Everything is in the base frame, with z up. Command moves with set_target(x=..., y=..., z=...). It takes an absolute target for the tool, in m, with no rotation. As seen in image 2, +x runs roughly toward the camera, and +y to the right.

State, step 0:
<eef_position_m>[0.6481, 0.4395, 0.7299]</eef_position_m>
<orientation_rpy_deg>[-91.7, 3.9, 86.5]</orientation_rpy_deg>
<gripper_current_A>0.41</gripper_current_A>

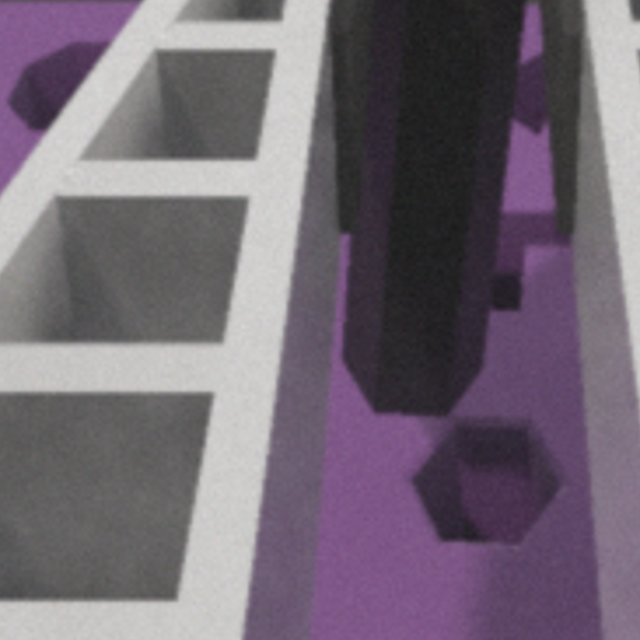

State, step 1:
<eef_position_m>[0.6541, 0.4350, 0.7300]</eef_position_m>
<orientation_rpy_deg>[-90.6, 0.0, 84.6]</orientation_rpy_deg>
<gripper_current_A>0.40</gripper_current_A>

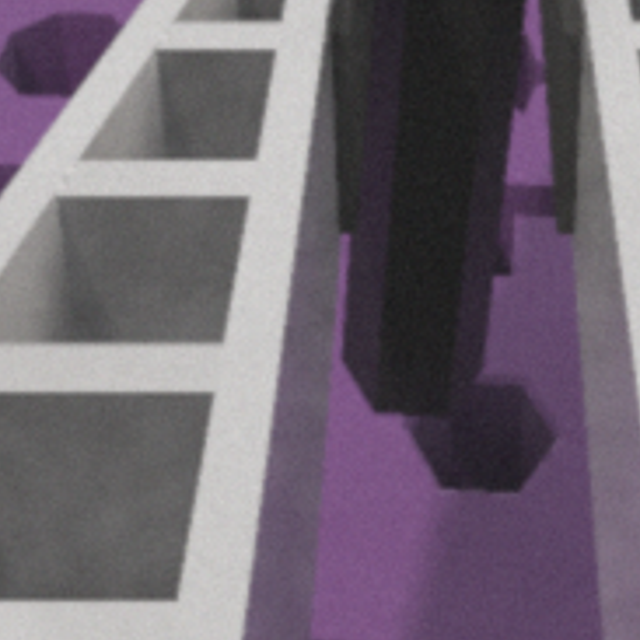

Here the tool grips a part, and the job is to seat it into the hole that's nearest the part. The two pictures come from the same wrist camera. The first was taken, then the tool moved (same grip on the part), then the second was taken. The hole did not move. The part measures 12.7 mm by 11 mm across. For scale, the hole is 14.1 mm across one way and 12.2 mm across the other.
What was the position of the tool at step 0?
[0.6481, 0.4395, 0.7299]

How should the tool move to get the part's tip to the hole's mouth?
set_target(x=0.6509, y=0.4418, z=0.7175)
